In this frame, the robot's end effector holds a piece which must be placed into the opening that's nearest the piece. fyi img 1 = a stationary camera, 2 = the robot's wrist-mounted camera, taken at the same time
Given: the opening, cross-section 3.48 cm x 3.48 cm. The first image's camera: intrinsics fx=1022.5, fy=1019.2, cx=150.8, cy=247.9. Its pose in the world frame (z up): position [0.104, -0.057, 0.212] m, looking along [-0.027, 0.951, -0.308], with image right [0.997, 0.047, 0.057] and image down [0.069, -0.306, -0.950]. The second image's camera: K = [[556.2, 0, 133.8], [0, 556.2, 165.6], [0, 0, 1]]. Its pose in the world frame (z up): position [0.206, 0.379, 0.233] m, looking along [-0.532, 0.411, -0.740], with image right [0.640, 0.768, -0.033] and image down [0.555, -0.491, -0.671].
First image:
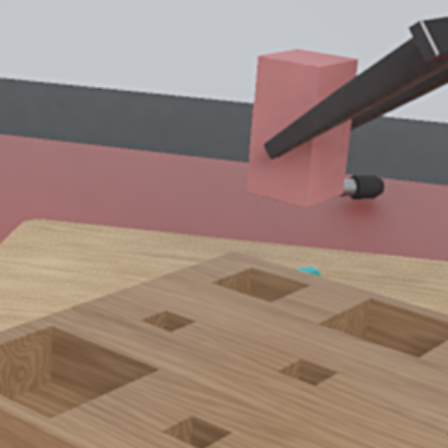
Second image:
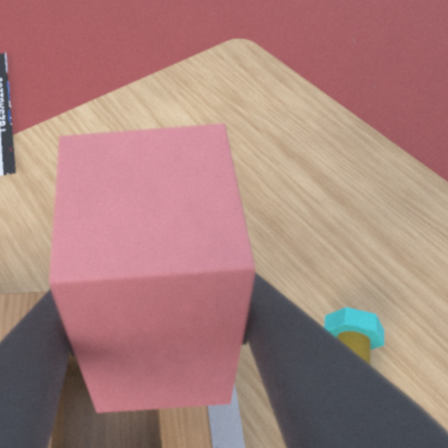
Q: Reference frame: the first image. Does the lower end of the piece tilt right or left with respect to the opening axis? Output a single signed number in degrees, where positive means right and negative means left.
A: 0
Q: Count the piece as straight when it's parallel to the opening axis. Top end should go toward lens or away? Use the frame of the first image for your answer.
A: away
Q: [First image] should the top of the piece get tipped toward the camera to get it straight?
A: no
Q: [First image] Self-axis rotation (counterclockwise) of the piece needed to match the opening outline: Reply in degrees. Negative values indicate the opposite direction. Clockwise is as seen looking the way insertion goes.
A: 0
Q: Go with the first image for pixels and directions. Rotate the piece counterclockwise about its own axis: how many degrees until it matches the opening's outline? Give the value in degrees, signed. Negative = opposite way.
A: 0
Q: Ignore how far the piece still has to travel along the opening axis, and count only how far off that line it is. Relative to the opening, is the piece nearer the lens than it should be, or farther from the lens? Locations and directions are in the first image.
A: Farther
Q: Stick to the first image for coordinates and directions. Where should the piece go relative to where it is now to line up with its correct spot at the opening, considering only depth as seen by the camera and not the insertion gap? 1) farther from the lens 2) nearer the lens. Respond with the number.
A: 2
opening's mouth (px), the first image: [261, 284]
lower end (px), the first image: [294, 193]
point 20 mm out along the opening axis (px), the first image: [264, 245]
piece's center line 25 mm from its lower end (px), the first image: [299, 142]
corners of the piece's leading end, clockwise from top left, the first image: [246, 192], [284, 179], [342, 194], [305, 208]
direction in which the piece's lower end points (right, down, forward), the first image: [-0.05, 0.94, 0.35]
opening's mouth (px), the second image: [106, 395]
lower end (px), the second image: [158, 344]
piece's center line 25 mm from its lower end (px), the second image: [155, 300]
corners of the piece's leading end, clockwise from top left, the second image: [97, 292], [212, 284], [230, 404], [96, 413]
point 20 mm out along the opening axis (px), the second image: [101, 371]
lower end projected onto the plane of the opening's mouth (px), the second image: [158, 402]
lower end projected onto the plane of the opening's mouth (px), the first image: [285, 277]
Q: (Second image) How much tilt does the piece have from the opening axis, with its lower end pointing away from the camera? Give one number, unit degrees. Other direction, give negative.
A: 1
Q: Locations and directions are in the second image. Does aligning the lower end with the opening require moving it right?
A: no
